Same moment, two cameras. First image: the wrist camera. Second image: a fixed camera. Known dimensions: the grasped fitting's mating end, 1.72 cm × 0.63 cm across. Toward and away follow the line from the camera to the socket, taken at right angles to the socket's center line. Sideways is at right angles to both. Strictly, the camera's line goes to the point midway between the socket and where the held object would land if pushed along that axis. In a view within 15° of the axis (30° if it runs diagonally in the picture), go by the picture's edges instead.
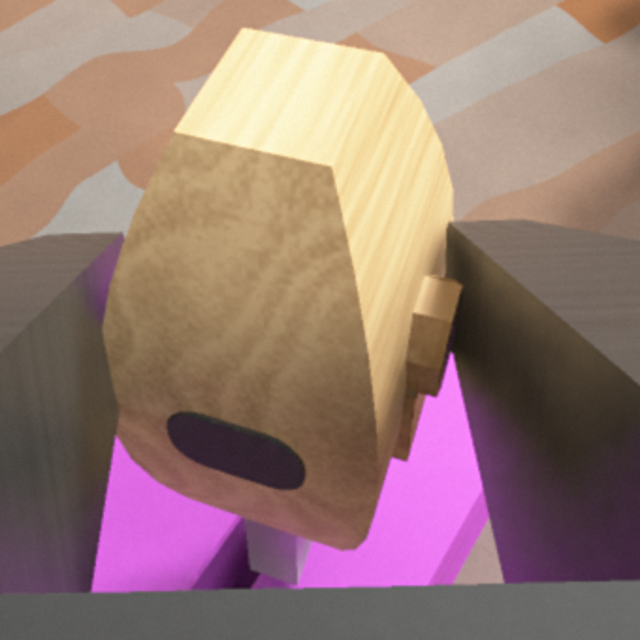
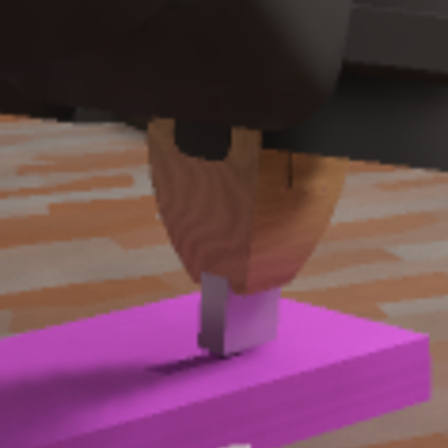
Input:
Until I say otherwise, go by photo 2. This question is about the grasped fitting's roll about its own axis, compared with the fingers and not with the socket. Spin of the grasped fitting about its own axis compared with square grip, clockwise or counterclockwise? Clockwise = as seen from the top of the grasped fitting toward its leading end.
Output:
clockwise
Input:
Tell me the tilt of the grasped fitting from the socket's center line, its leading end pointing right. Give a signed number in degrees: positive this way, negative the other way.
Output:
-7
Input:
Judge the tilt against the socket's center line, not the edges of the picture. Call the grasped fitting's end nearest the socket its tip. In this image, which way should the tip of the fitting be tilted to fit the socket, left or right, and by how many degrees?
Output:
Right, 7 degrees
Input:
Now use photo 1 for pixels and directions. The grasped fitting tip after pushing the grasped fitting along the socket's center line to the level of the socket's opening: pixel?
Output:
(298, 526)
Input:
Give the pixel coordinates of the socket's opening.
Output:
(240, 557)
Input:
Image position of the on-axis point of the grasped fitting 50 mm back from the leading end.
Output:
(288, 273)
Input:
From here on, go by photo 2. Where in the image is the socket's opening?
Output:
(194, 360)
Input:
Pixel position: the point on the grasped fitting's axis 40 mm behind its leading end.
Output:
(251, 140)
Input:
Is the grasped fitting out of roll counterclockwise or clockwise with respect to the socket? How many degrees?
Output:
counterclockwise, 16 deg
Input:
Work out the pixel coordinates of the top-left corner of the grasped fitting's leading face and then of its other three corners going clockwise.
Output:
(199, 348), (251, 333), (275, 340), (224, 355)
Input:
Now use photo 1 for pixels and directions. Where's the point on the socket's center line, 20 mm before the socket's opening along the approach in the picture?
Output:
(209, 489)
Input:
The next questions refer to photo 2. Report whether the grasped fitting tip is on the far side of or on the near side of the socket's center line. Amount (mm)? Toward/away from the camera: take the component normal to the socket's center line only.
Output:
far side, 0.9 mm
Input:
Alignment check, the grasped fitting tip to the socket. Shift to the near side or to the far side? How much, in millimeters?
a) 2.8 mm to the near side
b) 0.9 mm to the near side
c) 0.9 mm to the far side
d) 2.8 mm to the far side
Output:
b
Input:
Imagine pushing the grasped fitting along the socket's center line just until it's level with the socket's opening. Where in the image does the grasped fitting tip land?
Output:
(238, 356)
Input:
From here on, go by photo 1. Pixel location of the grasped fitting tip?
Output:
(296, 518)
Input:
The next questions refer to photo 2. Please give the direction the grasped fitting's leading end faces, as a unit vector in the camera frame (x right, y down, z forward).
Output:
[-0.10, 0.96, 0.28]
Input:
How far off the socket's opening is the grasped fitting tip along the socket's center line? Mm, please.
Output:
2.3 mm
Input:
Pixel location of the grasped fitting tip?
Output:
(237, 344)
